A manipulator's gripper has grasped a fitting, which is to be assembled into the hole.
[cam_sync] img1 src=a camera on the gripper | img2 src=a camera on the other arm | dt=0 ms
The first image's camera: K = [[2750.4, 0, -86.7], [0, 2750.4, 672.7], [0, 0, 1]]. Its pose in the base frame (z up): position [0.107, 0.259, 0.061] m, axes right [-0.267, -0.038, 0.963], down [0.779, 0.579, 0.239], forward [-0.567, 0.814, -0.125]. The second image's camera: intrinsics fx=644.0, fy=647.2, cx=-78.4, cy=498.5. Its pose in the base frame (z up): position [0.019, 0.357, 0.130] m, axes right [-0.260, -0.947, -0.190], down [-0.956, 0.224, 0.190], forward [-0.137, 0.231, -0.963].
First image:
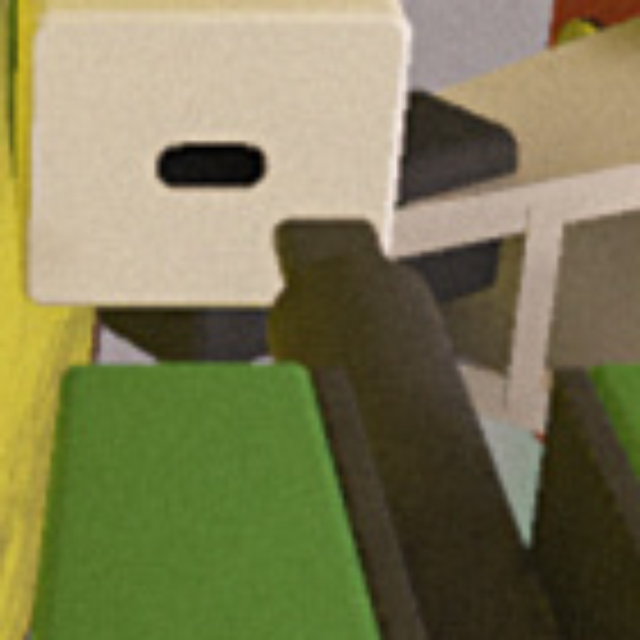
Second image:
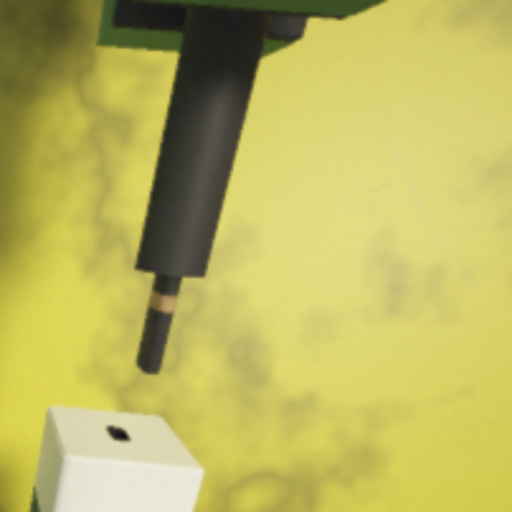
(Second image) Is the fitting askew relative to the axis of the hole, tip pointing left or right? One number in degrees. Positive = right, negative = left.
0.2
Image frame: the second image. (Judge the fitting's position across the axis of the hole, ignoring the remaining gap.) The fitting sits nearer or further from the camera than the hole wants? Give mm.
Nearer, 4.0 mm.
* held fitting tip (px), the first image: (323, 233)
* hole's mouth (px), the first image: (211, 166)
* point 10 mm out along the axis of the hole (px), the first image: (231, 252)
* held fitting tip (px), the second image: (146, 369)
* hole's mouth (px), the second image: (118, 433)
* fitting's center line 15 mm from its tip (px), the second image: (183, 210)
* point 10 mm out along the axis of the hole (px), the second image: (137, 346)
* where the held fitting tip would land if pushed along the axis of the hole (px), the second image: (128, 447)
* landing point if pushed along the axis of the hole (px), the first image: (300, 160)
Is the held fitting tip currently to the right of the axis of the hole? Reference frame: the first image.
yes
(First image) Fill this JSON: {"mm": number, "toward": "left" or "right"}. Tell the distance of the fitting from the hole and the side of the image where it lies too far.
{"mm": 4.1, "toward": "right"}
